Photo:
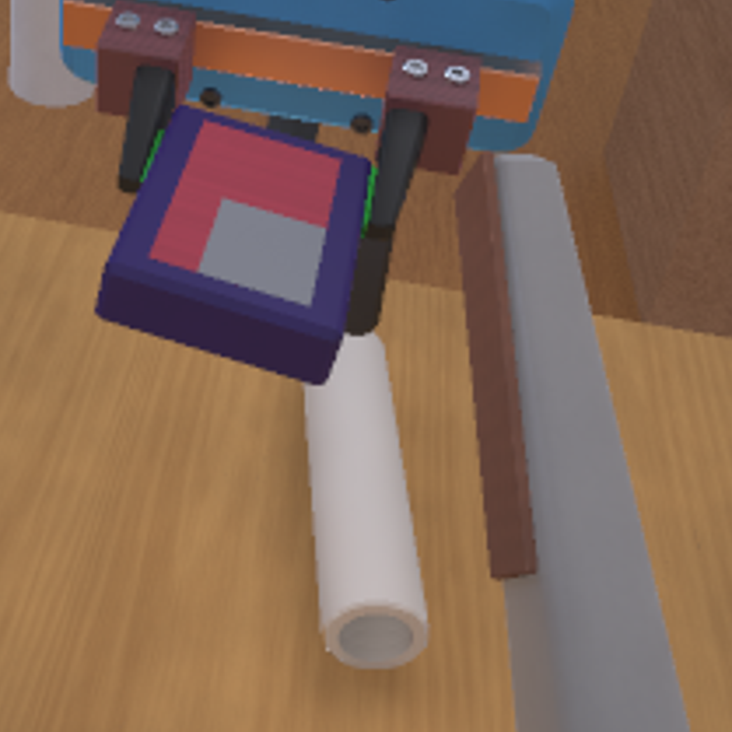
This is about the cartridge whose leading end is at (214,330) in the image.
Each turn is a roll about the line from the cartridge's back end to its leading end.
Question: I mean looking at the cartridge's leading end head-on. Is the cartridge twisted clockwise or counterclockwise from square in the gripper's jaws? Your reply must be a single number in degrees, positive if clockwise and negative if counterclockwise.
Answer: 7
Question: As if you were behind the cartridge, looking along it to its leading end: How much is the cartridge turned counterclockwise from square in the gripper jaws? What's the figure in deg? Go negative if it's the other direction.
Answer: 7
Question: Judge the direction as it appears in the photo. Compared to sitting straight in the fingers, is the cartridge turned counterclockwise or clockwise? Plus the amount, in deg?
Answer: 7° clockwise
